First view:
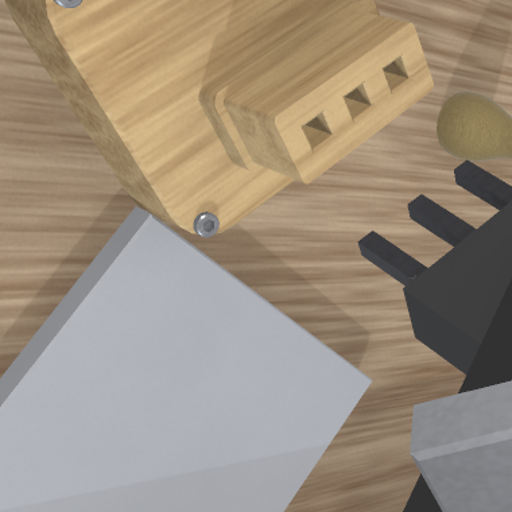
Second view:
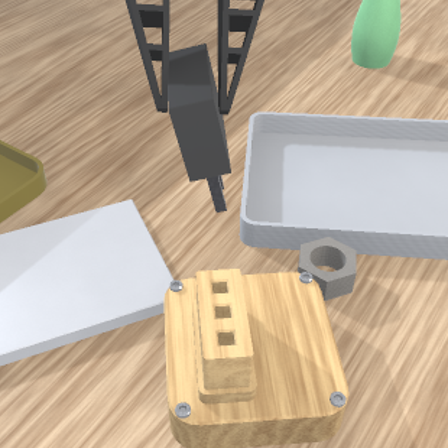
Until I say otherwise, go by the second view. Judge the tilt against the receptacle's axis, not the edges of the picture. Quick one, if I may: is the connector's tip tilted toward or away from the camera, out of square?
Toward
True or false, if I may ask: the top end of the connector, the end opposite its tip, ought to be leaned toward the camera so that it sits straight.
True
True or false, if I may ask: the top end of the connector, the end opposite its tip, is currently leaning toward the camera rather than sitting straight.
False
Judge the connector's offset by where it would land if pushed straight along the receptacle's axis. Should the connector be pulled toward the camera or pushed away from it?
pulled
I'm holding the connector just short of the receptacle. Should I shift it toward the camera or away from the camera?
I should shift it toward the camera.
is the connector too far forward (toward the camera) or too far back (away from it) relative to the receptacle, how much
too far back, 21.6 mm
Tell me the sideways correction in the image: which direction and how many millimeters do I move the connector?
Right, 1.9 mm
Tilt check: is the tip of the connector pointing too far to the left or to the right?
right
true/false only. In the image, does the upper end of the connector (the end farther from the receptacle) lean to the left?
true
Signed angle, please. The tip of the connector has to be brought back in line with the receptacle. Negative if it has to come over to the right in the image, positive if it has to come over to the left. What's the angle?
12°
